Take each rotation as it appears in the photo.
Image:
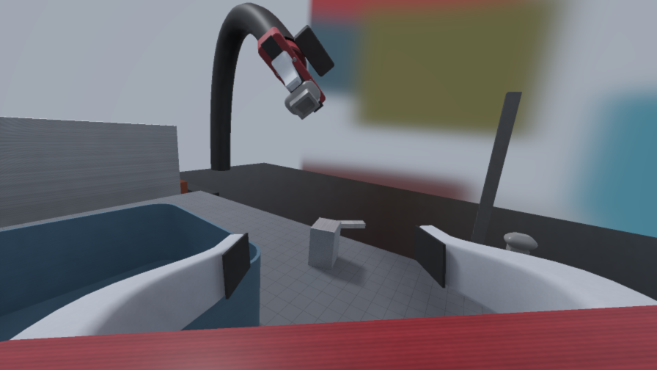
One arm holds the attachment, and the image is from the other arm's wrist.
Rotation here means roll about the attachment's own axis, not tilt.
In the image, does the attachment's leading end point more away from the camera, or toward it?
Toward
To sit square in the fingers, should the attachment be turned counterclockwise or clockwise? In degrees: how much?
Clockwise, 1°
